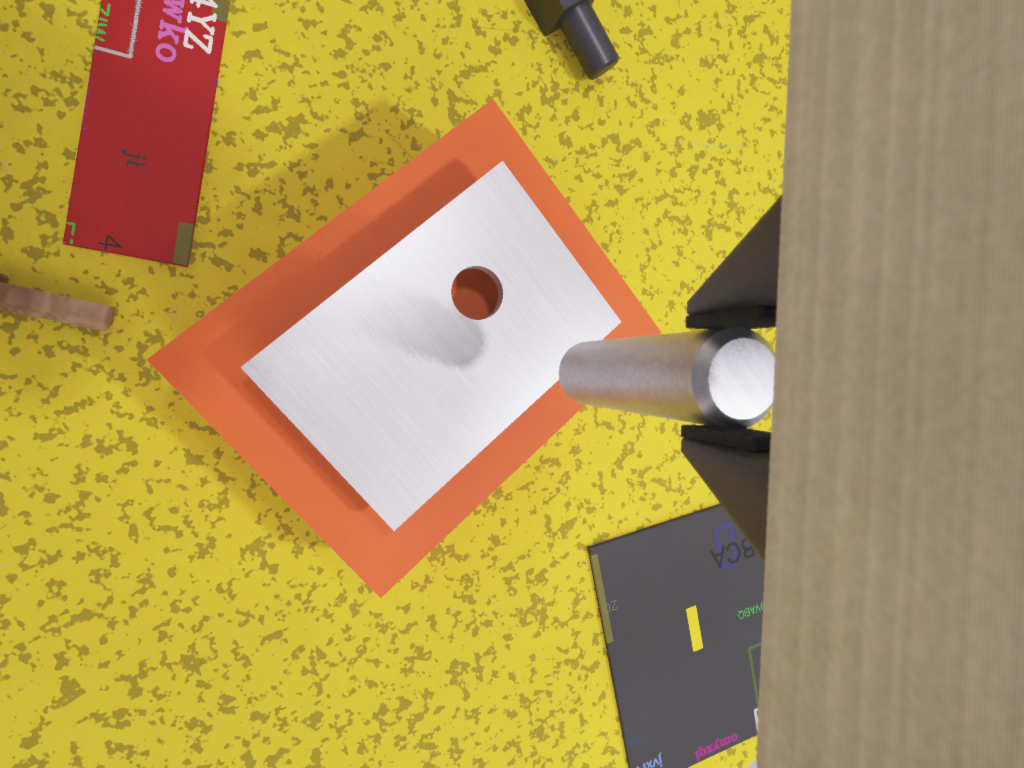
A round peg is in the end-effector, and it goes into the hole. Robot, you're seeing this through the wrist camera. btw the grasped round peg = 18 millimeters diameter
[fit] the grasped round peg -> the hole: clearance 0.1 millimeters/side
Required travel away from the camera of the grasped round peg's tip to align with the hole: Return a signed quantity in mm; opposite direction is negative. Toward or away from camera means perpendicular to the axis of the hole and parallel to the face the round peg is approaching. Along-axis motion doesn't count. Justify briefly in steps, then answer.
Tip at (585, 372), hole at (477, 292)
Gap along the axis ≈ 41.3 mm
Pushed straight in, it lands at (535, 371)
Its miss has a component of 44.5 px farther from the camera
Scale that way ≈ 2.76 px/mm
Offset = 44.5 / 2.76 = 16.1 mm
So: -16.1
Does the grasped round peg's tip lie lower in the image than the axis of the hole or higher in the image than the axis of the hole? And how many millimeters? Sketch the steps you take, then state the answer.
Tip at (585, 372), hole at (477, 292)
Gap along the axis ≈ 41.3 mm
Pushed straight in, it lands at (535, 371)
Its miss has a component of 86.9 px down in the image
Scale that way ≈ 2.91 px/mm
Offset = 86.9 / 2.91 = 29.9 mm
So: 29.9 mm lower
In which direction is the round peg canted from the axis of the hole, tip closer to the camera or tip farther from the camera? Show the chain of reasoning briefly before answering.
If it were straight, the round peg would be seen about 25° from end-on
It's seen about 22° from end-on
Its back end leans 25 - 22 = 3° closer to the camera, so its tip points farther from the camera
So: Farther
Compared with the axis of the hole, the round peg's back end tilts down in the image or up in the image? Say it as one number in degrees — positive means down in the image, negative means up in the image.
0
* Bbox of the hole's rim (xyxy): [451, 265, 503, 319]
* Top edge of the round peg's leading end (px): (582, 348)
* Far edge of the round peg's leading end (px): (608, 368)
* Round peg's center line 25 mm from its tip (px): (624, 374)
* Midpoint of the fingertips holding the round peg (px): (706, 377)
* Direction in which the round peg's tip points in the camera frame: [-0.26, -0.03, 0.96]
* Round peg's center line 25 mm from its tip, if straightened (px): (629, 374)
